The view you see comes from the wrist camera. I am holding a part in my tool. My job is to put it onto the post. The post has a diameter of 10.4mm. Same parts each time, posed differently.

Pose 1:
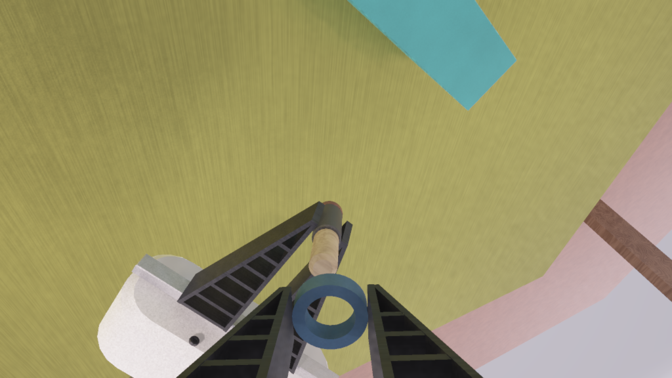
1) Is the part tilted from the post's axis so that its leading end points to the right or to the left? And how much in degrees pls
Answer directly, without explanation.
left, 1°

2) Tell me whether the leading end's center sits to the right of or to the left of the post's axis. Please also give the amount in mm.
right, 3.6 mm

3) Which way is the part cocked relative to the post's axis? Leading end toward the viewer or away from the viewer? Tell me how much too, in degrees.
toward, 2°

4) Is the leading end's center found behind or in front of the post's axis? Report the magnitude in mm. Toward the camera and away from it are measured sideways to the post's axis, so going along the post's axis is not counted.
in front, 3.3 mm

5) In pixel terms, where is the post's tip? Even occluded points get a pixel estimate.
(322, 268)

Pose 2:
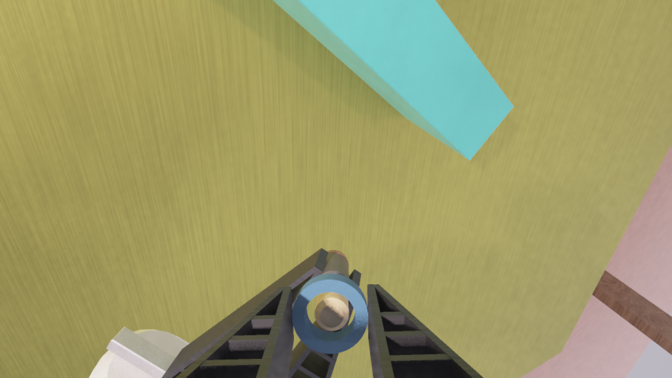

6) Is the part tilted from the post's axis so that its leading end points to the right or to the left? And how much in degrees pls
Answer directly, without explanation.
right, 2°

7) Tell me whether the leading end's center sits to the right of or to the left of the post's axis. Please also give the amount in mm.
left, 0.3 mm

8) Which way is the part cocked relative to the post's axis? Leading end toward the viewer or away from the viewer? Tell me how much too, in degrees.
away, 2°

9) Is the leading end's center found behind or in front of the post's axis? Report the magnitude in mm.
in front, 2.6 mm

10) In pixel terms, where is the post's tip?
(331, 316)

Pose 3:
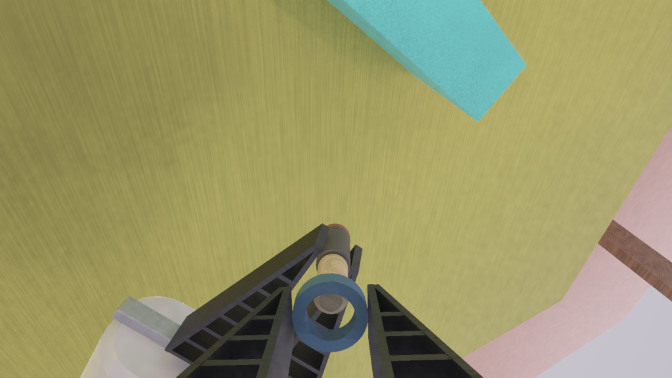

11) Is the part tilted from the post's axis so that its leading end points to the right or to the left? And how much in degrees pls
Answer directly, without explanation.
left, 1°

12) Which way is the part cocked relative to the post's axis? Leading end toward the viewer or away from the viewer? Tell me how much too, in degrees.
away, 2°

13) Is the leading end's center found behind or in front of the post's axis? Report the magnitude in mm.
behind, 1.7 mm

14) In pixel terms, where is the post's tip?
(330, 300)

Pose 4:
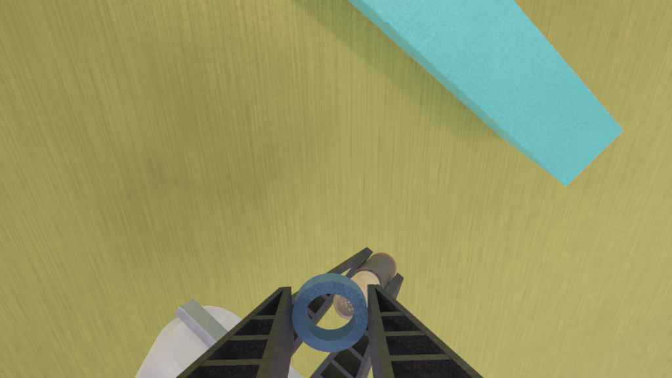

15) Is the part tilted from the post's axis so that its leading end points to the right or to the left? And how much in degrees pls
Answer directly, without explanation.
left, 16°

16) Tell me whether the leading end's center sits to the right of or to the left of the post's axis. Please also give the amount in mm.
left, 4.2 mm

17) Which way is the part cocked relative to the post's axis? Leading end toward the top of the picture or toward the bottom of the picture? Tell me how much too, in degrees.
up, 9°

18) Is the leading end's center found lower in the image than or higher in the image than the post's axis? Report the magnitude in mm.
higher, 0.3 mm

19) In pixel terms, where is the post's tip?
(348, 304)

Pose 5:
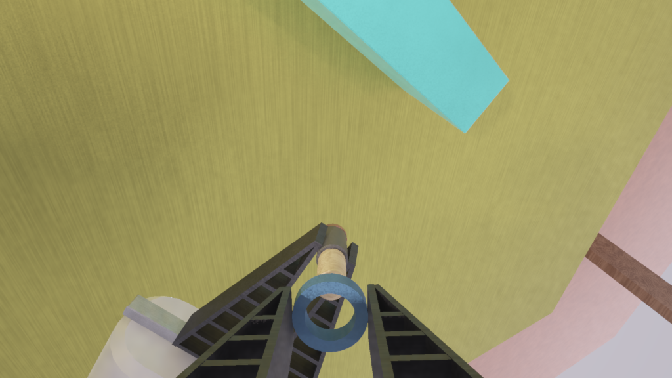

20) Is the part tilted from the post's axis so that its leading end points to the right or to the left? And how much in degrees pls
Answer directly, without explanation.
0°

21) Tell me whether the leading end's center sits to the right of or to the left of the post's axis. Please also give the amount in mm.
0.0 mm

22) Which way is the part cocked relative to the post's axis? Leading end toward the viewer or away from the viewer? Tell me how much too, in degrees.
0°

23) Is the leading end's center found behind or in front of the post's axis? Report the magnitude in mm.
0.0 mm

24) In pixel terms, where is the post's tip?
(331, 287)

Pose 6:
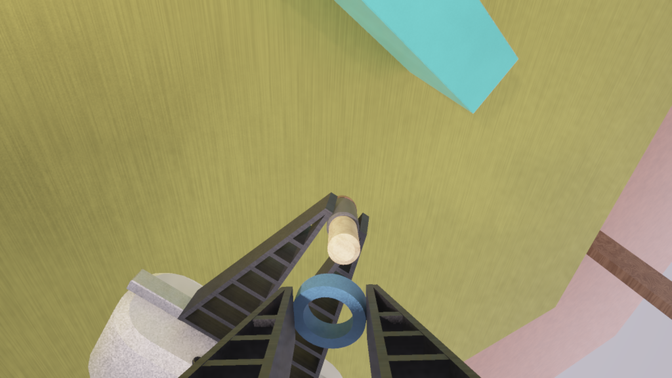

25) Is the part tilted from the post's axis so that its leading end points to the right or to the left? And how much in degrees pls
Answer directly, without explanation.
right, 8°

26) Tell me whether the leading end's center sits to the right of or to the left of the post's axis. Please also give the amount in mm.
left, 3.8 mm

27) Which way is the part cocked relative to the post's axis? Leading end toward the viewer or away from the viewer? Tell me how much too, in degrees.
toward, 12°

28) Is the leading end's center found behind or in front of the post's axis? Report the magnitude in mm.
behind, 12.4 mm

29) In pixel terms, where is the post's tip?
(343, 250)

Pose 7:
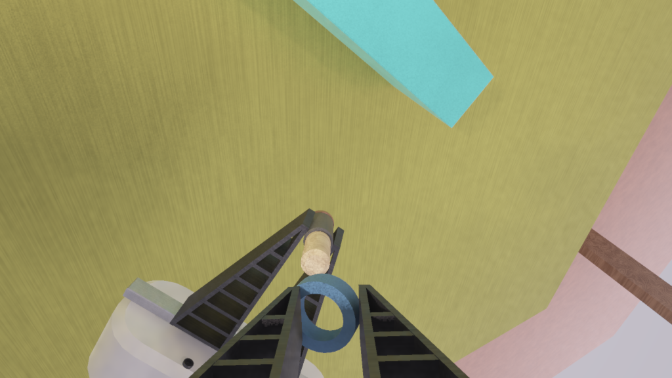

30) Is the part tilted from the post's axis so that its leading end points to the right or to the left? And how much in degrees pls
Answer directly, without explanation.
right, 18°

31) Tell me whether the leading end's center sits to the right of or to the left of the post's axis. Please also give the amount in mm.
right, 5.0 mm

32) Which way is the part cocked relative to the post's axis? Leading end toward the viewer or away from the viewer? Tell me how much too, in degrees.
toward, 2°

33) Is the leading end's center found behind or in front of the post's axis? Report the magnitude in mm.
behind, 2.5 mm

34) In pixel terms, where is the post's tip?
(315, 264)

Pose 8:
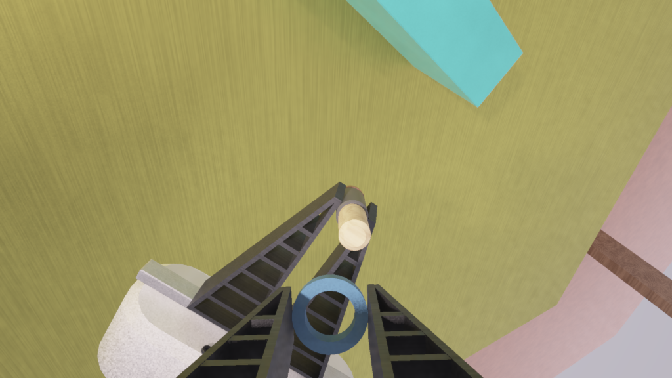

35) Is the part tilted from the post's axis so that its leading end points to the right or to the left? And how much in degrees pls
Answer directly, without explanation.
left, 1°

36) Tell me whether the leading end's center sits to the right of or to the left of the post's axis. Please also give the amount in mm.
left, 8.3 mm

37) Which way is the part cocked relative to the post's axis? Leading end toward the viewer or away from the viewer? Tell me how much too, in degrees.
away, 13°

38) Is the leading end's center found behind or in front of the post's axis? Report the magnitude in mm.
behind, 18.2 mm

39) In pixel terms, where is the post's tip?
(354, 236)
